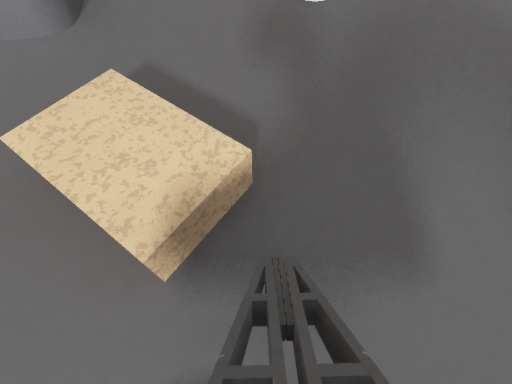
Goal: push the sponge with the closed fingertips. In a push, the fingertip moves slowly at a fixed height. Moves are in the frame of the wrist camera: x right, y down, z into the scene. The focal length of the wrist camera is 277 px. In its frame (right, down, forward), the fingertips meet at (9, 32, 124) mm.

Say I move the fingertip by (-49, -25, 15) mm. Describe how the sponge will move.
It slides along with almost no turn.

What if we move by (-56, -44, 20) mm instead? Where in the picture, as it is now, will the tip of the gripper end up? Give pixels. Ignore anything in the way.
(166, 168)

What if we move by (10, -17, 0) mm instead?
(299, 226)

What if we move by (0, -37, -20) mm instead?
(281, 179)
